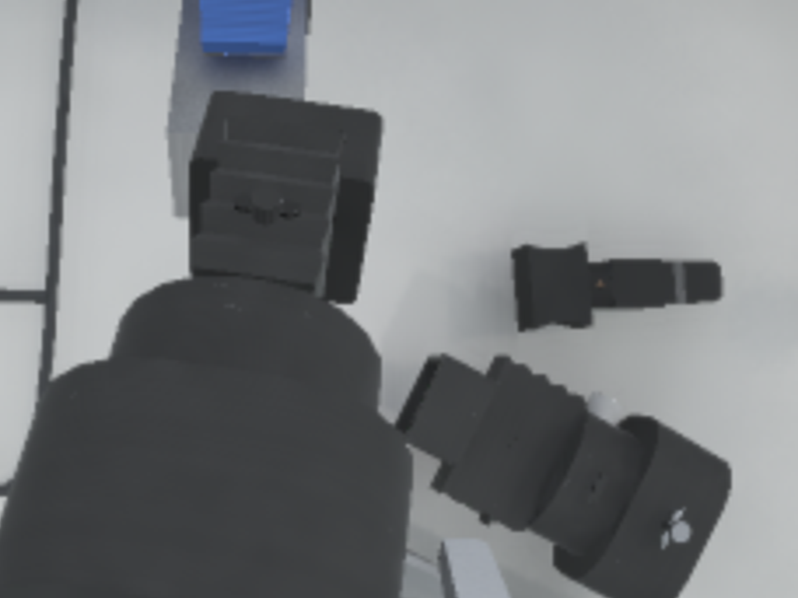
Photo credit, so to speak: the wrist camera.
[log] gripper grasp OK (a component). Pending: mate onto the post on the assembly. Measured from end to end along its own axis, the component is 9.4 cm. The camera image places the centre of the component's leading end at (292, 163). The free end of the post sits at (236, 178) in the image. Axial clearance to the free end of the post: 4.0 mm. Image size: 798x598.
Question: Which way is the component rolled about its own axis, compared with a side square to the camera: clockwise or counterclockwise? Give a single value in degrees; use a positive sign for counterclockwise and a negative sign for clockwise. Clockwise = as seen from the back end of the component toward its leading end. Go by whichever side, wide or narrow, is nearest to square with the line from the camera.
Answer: 5

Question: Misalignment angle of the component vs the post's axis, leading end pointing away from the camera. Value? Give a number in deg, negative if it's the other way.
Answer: 7

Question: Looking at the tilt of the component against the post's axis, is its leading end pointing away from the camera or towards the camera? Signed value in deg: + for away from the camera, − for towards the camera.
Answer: 7

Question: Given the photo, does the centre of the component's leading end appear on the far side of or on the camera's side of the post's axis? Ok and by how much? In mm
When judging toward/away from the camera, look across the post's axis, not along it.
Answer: Camera's side, 9.2 mm

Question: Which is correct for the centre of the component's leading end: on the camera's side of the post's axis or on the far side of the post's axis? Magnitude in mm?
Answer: Camera's side, 9.2 mm

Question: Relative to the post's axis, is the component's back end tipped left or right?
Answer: Left

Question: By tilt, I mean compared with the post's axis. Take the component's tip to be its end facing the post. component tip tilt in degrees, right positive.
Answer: 7

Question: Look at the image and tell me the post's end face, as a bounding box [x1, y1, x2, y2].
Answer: [166, 132, 304, 221]

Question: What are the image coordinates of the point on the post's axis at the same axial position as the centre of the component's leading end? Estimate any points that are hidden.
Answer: (235, 195)

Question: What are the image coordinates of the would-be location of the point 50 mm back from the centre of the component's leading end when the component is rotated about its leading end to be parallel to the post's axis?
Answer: (285, 429)

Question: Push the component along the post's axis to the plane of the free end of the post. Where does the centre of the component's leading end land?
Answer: (292, 145)

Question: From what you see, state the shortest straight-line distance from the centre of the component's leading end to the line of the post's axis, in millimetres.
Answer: 13.1 mm
